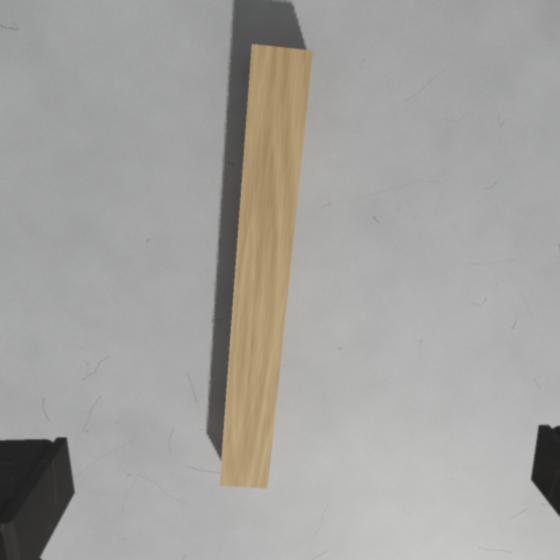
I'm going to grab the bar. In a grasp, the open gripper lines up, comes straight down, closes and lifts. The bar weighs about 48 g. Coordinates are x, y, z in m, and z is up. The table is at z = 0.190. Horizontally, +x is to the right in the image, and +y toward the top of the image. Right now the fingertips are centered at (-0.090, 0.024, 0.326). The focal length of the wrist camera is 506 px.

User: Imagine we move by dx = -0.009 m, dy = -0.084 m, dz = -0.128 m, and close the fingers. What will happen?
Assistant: It's held firmly, and lifts cleanly.

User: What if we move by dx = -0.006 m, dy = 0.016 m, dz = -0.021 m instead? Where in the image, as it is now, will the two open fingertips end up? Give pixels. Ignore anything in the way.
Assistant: (71, 353) and (474, 344)

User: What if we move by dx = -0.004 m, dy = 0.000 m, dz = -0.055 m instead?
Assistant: (122, 354) and (430, 347)

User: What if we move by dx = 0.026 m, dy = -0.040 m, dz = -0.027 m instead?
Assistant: (215, 523) and (554, 513)
